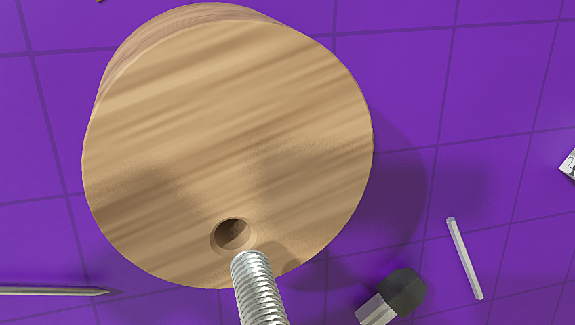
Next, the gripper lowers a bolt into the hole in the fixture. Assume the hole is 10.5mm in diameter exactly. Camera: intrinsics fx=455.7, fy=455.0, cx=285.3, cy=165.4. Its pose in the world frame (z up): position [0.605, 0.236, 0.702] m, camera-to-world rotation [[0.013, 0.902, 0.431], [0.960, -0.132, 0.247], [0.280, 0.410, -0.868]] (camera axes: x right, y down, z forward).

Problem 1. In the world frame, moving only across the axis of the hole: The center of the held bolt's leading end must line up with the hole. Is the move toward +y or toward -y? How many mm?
1.3 mm -y
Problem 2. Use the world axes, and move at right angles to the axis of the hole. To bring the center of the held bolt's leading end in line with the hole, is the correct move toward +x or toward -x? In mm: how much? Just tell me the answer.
1.5 mm +x
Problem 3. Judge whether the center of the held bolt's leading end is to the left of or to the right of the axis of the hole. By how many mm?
1.6 mm right
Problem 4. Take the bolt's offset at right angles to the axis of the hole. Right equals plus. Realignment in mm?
-1.6 mm
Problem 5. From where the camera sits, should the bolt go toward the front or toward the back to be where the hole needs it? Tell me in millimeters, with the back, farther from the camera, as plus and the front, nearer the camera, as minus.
+1.2 mm
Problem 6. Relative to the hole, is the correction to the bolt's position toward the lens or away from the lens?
Away from the lens
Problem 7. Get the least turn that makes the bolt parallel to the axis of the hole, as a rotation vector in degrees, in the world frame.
[-2, -3, 0]
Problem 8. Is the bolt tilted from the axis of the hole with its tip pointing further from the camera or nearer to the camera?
nearer
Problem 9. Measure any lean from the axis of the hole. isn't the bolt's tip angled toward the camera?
yes
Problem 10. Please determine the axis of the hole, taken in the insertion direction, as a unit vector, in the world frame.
[0.00, 0.00, -1.00]
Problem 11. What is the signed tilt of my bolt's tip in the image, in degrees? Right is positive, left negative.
3°
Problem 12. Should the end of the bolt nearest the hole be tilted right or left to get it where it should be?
left
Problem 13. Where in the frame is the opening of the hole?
(233, 237)
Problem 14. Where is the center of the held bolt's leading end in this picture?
(249, 263)
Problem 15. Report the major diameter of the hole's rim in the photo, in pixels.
38
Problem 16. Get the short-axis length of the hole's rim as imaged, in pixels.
31
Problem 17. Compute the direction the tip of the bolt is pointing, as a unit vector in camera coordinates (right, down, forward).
[-0.24, -0.47, 0.85]
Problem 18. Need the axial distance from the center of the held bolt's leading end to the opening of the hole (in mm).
14.9
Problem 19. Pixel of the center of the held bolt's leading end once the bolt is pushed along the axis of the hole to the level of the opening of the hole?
(237, 231)
